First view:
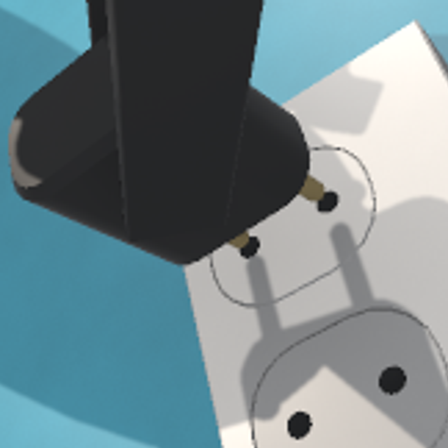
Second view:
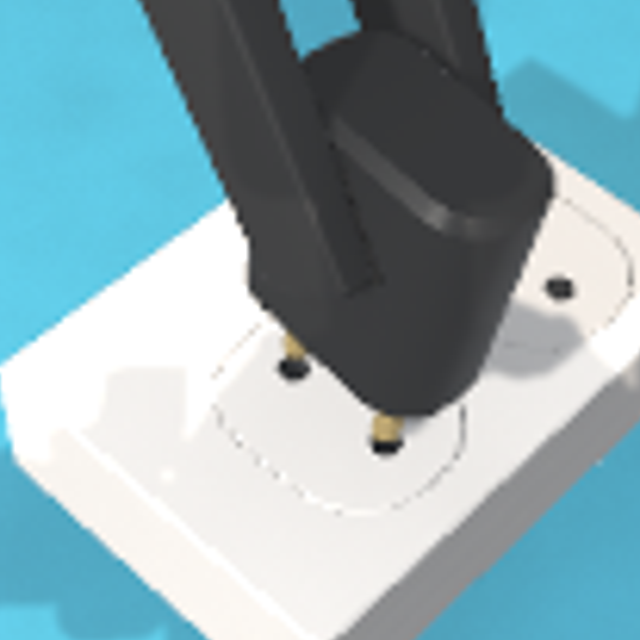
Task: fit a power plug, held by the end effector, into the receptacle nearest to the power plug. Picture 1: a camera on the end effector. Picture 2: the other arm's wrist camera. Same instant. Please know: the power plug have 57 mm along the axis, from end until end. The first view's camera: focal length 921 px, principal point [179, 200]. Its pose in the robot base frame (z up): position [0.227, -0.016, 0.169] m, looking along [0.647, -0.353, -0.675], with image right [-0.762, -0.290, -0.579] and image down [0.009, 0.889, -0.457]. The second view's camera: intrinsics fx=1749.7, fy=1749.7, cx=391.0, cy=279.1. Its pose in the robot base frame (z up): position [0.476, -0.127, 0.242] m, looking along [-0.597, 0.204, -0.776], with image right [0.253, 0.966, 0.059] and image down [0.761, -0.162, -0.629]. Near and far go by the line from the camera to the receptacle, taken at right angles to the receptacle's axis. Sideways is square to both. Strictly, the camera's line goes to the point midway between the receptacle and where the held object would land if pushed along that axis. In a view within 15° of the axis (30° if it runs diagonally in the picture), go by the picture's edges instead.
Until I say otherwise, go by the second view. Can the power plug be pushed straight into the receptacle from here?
No. Swing the power plug's tail end 9° to the left, pivoting on its tip. Twist it 2° anticlockwise, as seen from its tail end. Then guide it straight in.
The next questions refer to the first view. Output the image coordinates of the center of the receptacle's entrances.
[287, 225]
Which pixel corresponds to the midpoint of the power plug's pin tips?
[278, 216]
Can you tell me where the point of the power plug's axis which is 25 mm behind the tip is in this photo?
[202, 174]
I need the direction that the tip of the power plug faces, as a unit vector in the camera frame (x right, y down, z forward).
[0.63, 0.32, 0.71]
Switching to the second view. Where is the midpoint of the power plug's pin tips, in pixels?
[340, 389]
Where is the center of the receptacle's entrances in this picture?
[339, 404]
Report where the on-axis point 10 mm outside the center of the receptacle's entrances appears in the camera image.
[341, 364]
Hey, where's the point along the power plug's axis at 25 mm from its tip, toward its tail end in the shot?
[373, 283]
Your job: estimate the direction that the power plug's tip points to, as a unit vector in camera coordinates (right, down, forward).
[-0.21, 0.63, 0.75]
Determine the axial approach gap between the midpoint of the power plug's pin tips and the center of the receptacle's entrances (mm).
3.8
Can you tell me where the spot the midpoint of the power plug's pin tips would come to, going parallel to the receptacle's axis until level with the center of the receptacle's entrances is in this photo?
[339, 404]
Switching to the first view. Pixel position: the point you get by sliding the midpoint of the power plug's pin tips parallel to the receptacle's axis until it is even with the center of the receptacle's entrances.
[287, 224]
